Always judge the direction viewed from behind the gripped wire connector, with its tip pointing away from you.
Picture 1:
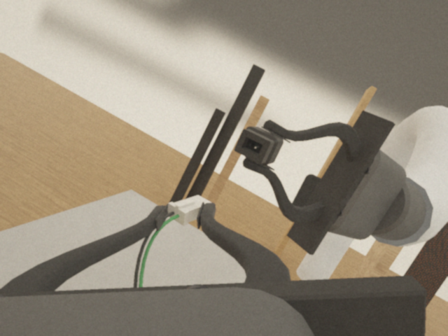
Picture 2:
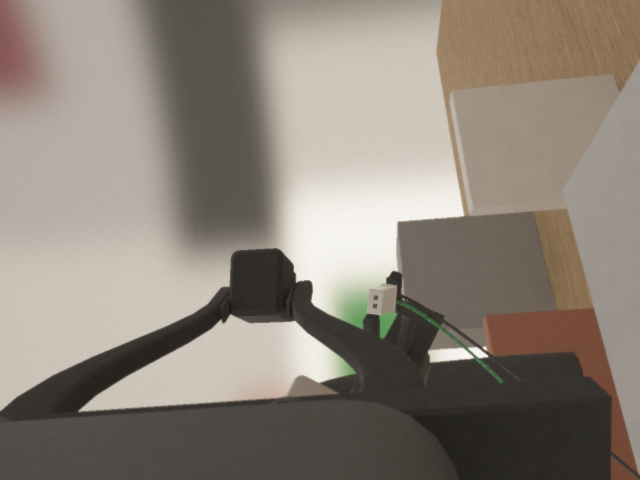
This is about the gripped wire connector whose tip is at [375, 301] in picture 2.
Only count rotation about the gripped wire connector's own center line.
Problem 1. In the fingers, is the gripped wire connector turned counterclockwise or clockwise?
clockwise
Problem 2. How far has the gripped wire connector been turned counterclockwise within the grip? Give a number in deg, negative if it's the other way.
-16
